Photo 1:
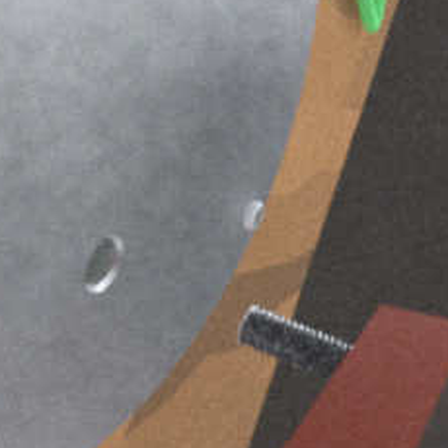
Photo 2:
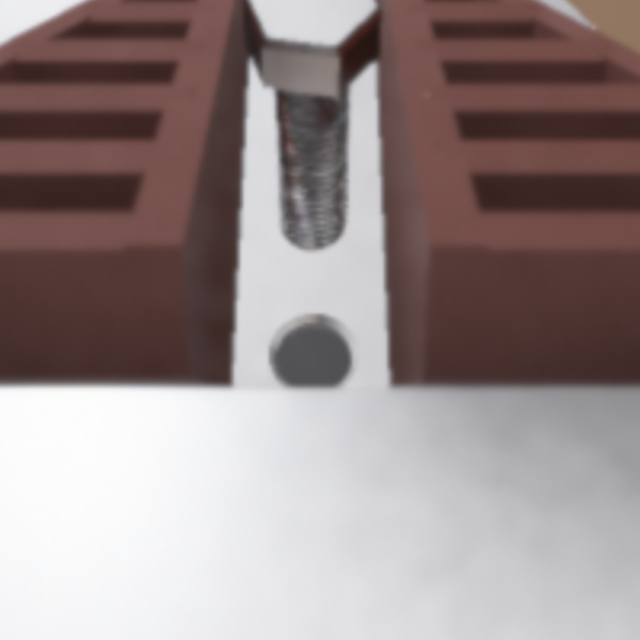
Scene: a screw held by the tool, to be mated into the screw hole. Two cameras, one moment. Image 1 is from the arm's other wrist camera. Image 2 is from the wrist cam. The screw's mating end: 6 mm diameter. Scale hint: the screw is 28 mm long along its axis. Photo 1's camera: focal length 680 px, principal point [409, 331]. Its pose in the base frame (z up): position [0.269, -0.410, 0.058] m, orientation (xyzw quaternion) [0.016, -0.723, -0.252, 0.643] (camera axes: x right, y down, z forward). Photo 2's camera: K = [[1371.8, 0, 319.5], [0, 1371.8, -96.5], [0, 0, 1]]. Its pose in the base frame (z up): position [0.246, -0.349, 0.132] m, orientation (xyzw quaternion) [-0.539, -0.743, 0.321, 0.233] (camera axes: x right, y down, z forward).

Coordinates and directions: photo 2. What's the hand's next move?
It's lined up and straight, so guide it straight in.
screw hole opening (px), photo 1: [104, 264]
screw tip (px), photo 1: [246, 323]
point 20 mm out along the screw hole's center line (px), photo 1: [233, 318]
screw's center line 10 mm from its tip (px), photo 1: [312, 351]
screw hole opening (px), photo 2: [313, 354]
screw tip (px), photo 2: [312, 223]
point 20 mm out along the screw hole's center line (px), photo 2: [312, 237]
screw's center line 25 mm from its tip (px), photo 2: [311, 27]
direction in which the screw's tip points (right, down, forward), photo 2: [0.00, 0.73, 0.68]
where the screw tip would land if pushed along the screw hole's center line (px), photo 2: [313, 354]
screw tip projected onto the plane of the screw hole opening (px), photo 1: [104, 264]
